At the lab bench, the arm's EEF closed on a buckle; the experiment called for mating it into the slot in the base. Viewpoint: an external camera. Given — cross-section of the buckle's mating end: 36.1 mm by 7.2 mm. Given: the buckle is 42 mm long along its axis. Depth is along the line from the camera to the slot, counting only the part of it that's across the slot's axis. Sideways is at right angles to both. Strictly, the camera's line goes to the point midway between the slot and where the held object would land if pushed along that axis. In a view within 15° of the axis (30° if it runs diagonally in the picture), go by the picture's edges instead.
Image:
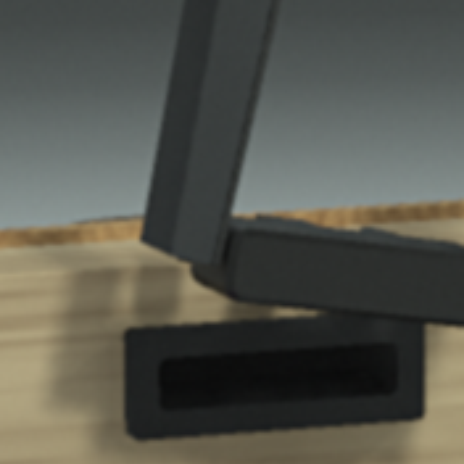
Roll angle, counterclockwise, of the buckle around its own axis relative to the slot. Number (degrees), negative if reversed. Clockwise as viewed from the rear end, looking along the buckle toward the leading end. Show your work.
Across its leading end, its midline runs from [270, 264] to [278, 216]
Matched to the slot, that would run from [274, 265] to [274, 215]
So it's rolled about 10° clockwise
=> -10
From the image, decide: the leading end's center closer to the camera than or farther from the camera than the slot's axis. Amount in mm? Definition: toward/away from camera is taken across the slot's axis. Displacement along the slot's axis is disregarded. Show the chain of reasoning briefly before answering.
Leading end at [274, 240], slot at [279, 376]
Gap along the axis ≈ 1.4 mm
Pushed straight in, it lands at [271, 239]
Its miss has a component of 67.1 px closer to the camera
Scale that way ≈ 6.41 px/mm
Offset = 67.1 / 6.41 = 10.5 mm
=> closer, 10.5 mm
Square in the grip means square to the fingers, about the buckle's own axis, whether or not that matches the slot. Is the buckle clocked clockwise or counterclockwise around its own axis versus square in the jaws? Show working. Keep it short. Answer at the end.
Across its leading end, its midline runs from [270, 264] to [278, 216]
Square in the fingers, that would run from [268, 264] to [279, 216]
So it's rolled about 4° counterclockwise
=> counterclockwise
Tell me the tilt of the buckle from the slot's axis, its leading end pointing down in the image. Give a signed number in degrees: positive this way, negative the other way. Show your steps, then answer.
Leading end at [274, 240]
30 mm back along its center line: [340, 268]
If it were straight, that would be at [340, 268]
The difference has a component of 0.0 px down in the image
At about 7.27 px/mm, that's 0.0 / 7.27 = 0.0 mm
Its rear end leans asin(0.0 / 30) = 0° that way
=> 0
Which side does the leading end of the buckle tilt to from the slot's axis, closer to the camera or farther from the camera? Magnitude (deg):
0°
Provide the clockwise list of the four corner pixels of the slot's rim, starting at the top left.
[158, 358], [398, 341], [398, 394], [159, 411]
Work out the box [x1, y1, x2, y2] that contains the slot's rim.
[158, 341, 398, 411]
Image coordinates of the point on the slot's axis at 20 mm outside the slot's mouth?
[322, 399]
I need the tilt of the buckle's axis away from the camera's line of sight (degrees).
19°
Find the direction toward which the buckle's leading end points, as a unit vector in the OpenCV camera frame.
[-0.18, -0.23, 0.96]
